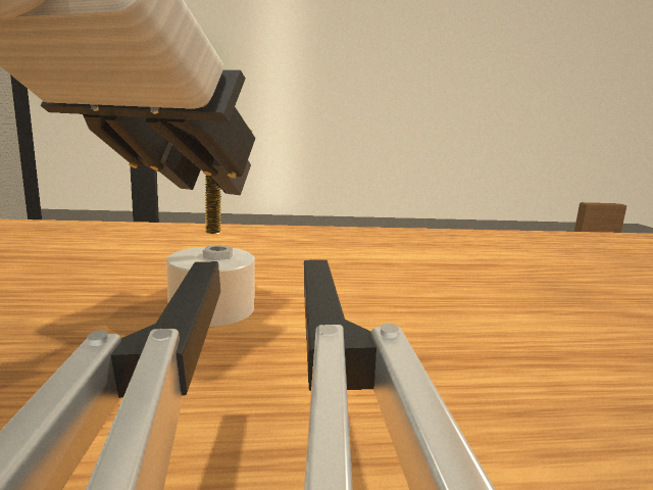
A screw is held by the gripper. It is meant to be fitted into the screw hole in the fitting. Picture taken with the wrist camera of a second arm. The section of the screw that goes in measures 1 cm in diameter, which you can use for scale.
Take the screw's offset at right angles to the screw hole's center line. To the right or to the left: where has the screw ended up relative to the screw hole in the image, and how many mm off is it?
To the left, 2.9 mm

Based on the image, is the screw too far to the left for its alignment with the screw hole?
Yes

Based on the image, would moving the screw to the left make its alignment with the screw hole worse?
Yes
